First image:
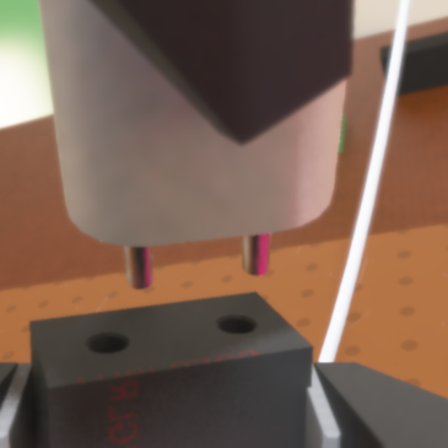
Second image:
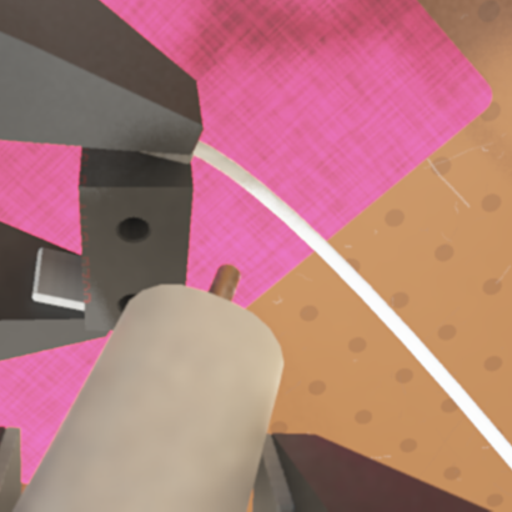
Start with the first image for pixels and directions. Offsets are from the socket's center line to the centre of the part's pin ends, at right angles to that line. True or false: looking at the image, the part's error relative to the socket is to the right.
True
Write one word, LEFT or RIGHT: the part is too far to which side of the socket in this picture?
RIGHT
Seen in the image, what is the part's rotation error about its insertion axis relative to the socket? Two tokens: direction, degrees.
clockwise 10
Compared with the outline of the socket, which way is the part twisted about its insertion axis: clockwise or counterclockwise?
It's twisted clockwise.
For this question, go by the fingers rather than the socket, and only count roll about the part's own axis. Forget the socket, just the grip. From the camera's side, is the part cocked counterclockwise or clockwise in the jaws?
clockwise
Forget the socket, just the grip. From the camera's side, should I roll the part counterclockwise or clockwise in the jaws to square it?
counterclockwise
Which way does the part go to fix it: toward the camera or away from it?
Toward the camera, 17 mm.
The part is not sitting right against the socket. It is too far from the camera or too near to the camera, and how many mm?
Too far from the camera, by 17 mm.
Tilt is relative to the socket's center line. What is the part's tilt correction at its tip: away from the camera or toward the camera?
The tip needs 21° toward the camera.
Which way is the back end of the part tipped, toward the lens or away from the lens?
Toward the lens
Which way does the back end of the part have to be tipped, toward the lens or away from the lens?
Away from the lens
